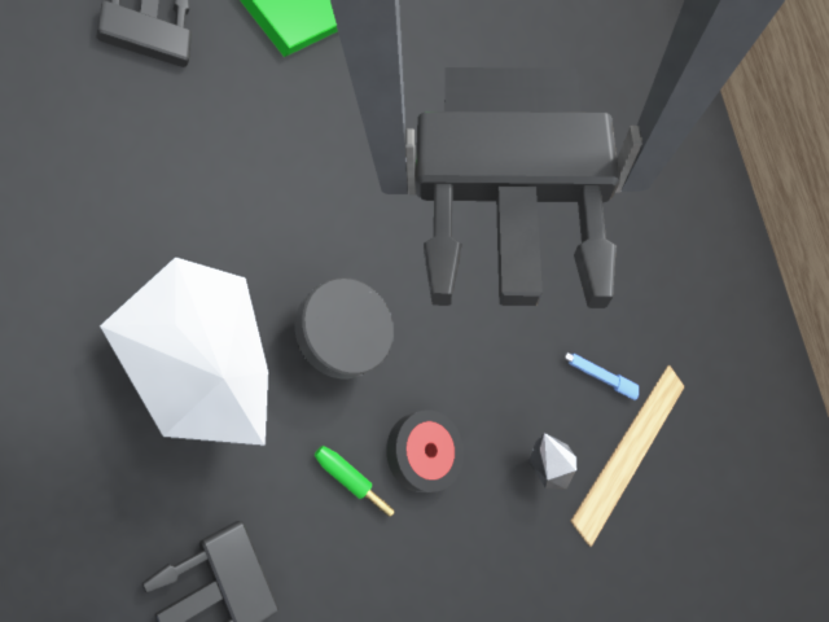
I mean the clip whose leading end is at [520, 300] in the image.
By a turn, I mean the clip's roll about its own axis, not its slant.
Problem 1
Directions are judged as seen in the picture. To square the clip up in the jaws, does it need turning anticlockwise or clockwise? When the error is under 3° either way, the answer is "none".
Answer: none
